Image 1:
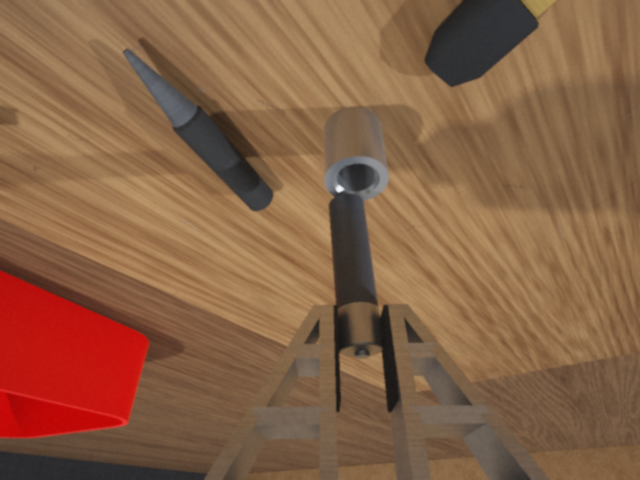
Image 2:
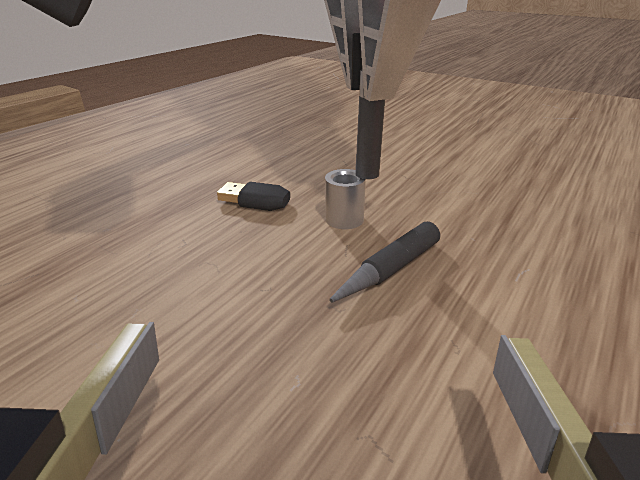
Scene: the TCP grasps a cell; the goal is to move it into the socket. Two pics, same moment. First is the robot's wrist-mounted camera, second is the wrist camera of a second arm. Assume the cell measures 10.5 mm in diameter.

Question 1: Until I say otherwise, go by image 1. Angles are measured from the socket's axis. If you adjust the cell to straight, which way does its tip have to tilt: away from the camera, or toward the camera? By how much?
Away from the camera, 2 degrees
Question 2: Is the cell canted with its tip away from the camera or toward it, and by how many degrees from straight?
Tip toward the camera, 2°
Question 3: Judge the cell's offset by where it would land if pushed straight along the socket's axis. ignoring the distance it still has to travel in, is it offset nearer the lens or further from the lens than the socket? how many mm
further from the lens, 9.0 mm
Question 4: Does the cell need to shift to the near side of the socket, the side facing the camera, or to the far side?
near
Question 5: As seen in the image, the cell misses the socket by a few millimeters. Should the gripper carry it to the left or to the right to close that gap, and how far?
To the right, 3.4 mm
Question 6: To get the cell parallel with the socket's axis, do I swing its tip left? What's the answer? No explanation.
no
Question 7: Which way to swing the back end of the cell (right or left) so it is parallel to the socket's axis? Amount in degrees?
2 deg left
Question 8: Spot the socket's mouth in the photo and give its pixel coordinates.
(356, 180)
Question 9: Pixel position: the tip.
(346, 204)
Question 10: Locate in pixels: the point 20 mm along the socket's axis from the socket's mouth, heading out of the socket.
(361, 238)
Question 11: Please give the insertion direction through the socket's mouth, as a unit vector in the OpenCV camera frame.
[0.00, -0.81, 0.59]
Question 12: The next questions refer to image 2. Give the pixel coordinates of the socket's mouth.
(345, 177)
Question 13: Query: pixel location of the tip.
(367, 175)
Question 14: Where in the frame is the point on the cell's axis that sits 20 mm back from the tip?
(370, 130)
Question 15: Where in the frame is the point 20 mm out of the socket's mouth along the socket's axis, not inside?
(346, 133)
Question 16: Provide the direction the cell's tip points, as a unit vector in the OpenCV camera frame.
[-0.01, 0.87, 0.50]
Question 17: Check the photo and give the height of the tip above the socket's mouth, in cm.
0.04
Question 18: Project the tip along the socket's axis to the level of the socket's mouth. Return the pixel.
(367, 176)
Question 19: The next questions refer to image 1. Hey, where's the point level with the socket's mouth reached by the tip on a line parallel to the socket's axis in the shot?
(346, 203)
